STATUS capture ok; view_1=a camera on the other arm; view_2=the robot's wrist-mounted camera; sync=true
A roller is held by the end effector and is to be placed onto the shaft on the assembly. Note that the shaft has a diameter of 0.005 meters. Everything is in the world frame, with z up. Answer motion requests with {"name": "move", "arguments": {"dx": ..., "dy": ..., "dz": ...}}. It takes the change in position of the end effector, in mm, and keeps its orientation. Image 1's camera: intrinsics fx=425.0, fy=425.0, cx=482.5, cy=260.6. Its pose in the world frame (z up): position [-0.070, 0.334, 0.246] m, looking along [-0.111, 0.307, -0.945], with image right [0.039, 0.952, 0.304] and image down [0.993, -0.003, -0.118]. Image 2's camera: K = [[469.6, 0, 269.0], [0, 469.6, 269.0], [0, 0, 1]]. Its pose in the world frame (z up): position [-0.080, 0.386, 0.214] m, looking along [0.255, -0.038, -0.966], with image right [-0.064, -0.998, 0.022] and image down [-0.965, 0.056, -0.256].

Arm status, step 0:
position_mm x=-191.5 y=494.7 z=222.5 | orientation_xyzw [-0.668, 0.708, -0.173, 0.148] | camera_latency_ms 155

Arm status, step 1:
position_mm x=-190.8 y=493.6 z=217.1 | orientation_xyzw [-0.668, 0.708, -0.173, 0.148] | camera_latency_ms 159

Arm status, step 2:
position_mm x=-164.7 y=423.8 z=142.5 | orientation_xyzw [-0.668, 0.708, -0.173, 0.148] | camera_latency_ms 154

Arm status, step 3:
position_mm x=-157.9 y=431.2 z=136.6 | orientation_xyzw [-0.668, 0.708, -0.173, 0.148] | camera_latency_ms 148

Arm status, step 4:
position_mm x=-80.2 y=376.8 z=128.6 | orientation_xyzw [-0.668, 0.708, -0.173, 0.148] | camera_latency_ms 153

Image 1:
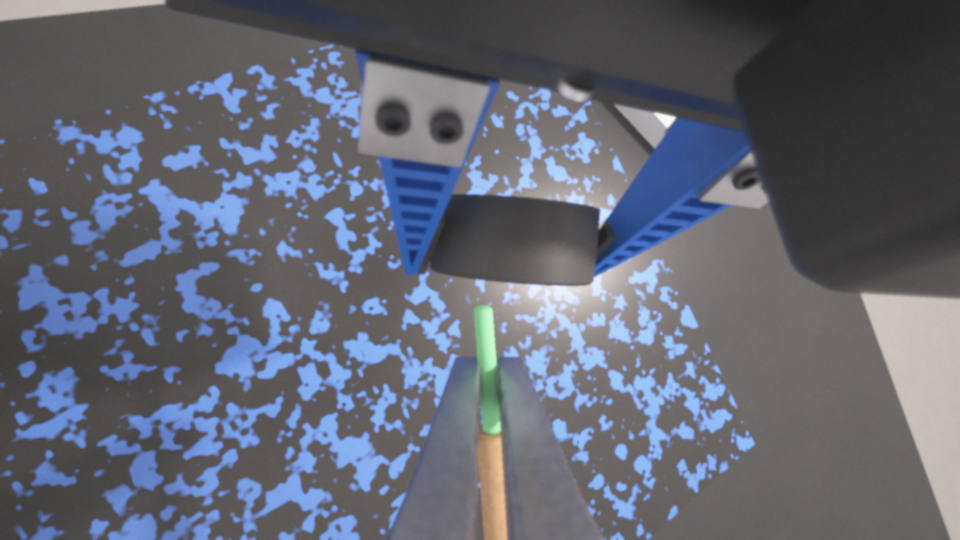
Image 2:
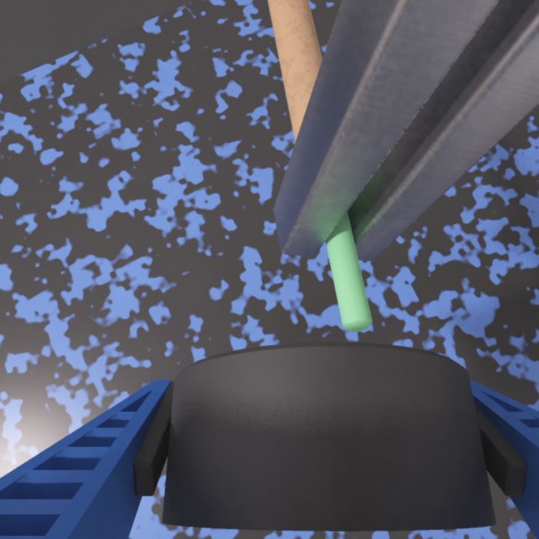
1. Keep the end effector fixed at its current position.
{"name": "move", "arguments": {"dx": 0.0, "dy": 0.0, "dz": 0.0}}
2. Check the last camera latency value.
153 ms
